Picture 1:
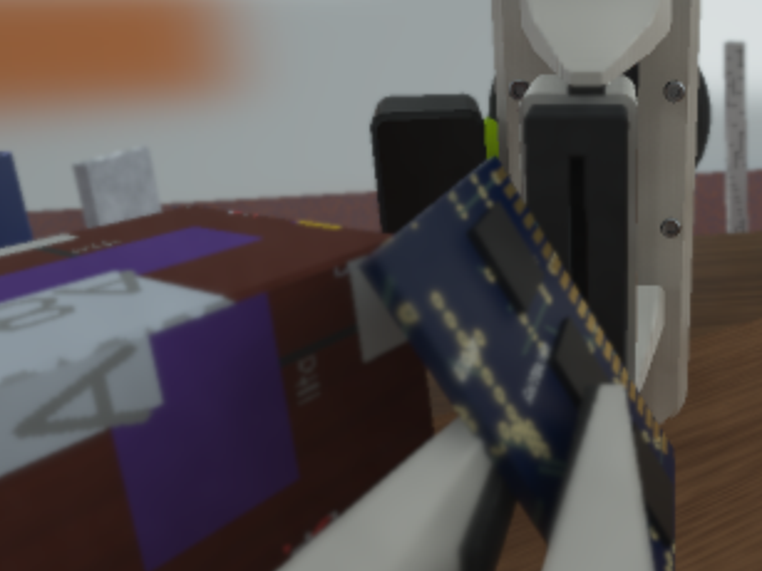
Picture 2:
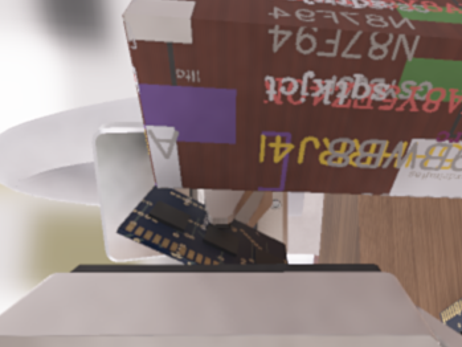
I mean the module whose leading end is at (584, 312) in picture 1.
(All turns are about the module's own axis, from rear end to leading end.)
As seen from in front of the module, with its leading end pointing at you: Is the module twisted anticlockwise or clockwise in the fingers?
clockwise
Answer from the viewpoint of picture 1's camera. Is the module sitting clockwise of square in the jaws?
no
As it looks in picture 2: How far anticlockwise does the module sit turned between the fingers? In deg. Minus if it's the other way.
-29
